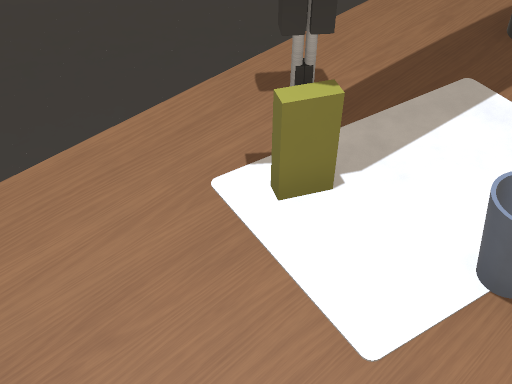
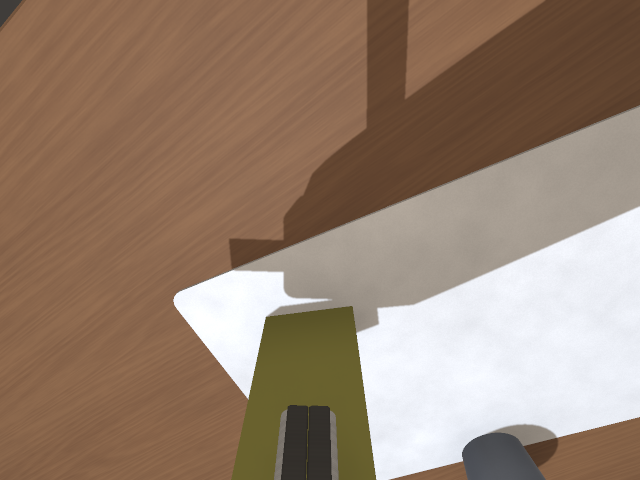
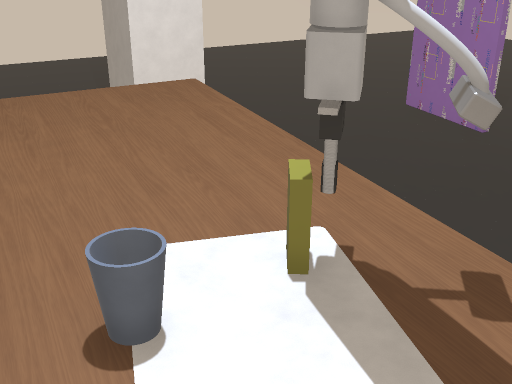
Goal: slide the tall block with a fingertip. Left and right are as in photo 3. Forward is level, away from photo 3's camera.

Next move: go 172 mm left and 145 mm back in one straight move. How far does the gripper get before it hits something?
About 13 mm
